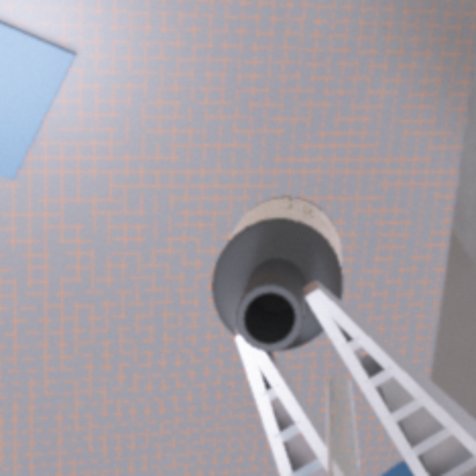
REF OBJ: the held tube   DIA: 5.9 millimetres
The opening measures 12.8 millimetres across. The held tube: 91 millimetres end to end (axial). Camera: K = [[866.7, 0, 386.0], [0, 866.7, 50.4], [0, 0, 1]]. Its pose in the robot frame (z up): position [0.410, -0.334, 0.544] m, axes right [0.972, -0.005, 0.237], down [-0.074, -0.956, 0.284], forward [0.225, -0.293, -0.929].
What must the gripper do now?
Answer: Shift the held tube 17.7 mm left and 9.2 mm to the near side. Then guide it straight in.

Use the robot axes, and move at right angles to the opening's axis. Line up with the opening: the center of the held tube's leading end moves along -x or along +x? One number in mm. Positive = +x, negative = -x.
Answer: -15.7

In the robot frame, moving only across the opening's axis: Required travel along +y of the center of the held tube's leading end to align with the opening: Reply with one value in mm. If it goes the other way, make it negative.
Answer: 10.6

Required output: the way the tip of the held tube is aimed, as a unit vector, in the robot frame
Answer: [0.15, -0.33, -0.93]

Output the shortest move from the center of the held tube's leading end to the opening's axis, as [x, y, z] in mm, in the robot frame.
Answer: [-15.7, 10.6, -6.3]

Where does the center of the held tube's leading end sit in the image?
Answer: (338, 387)

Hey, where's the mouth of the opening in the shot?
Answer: (269, 318)

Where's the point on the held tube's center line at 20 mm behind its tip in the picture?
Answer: (340, 421)

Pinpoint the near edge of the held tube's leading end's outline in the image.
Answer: (340, 374)

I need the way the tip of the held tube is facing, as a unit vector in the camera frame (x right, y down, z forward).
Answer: [-0.08, 0.04, 1.00]

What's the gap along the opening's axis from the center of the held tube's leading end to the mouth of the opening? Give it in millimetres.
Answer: 18.7 mm

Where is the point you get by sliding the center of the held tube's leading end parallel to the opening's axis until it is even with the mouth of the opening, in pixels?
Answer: (337, 360)

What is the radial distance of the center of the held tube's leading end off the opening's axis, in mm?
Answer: 20.0
